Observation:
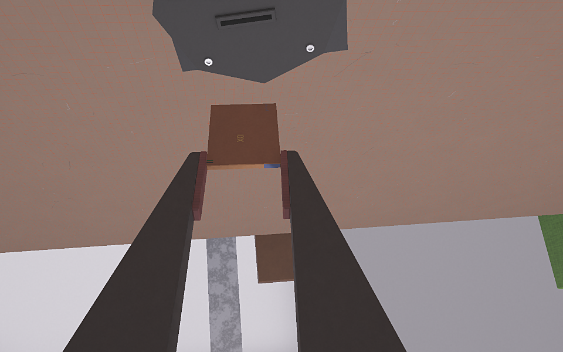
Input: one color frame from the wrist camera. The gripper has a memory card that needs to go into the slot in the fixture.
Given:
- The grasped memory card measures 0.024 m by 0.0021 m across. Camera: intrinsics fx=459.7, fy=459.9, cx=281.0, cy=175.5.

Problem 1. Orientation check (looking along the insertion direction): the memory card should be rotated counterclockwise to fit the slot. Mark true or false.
True
